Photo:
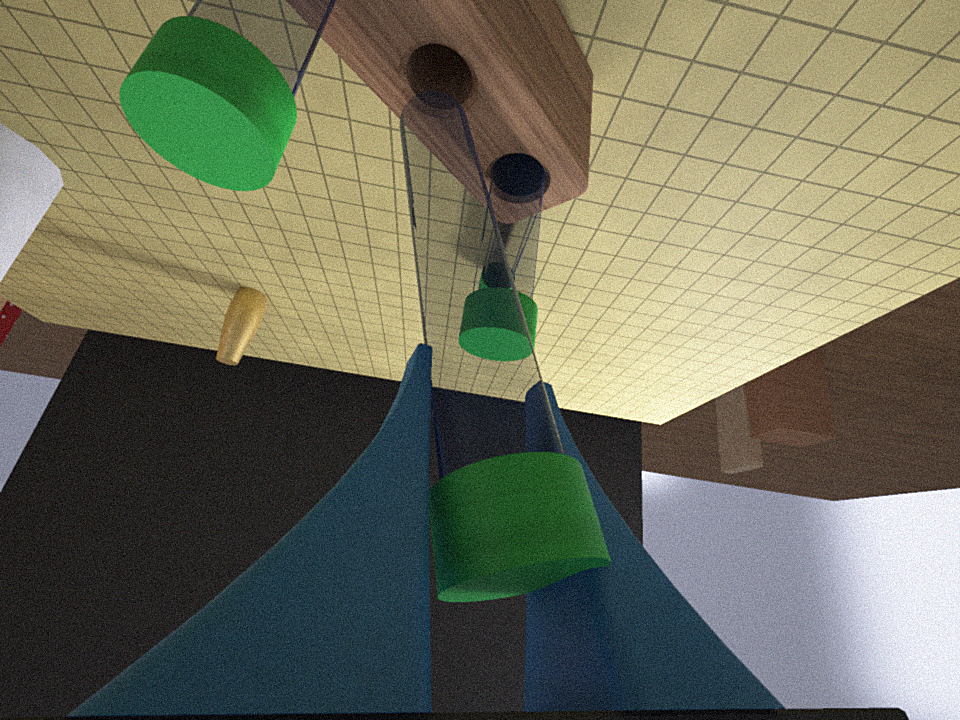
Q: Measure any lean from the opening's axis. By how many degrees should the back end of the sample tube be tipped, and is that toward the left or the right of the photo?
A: 12.0°, toward the left.
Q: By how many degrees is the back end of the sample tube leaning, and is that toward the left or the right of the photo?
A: 12.0°, toward the right.
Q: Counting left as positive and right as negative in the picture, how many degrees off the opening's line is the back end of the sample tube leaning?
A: -12.0°
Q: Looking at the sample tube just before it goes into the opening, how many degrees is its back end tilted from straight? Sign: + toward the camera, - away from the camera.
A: +16.8°
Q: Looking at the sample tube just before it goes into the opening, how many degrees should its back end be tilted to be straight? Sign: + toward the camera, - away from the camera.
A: -16.8°
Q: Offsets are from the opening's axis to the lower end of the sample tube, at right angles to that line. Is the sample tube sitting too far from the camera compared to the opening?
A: Yes
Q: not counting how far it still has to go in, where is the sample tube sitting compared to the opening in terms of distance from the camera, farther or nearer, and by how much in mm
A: farther, 2.0 mm
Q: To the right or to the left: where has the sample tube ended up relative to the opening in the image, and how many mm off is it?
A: To the right, 1.5 mm
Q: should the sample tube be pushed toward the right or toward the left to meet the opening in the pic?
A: toward the left
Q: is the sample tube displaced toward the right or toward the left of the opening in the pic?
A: toward the right
